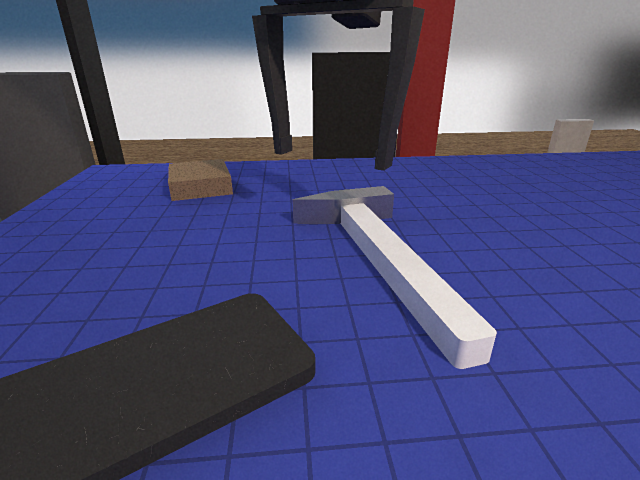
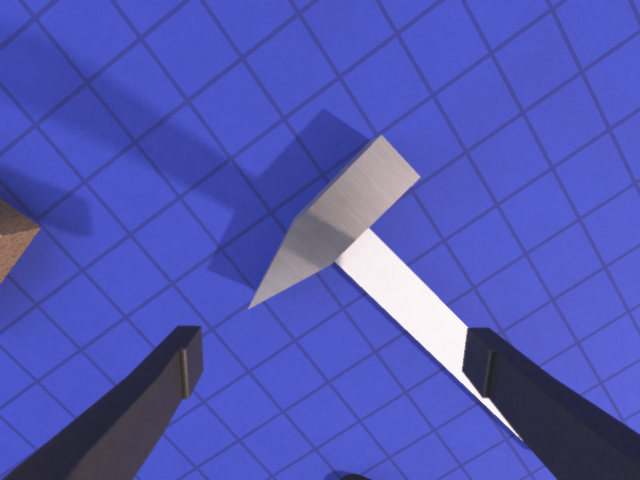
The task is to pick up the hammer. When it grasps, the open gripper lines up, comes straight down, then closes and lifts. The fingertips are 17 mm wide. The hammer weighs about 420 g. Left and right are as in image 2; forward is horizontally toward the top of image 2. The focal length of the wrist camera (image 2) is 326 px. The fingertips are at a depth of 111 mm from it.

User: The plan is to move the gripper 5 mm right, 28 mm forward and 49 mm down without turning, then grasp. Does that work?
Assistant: Yes.

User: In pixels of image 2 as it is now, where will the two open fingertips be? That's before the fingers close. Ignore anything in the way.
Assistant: [243, 236] and [432, 239]

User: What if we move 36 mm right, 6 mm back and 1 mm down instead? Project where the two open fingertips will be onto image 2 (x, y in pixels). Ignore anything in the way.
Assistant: [309, 359] and [559, 360]

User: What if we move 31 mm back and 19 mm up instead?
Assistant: [190, 479] and [483, 476]
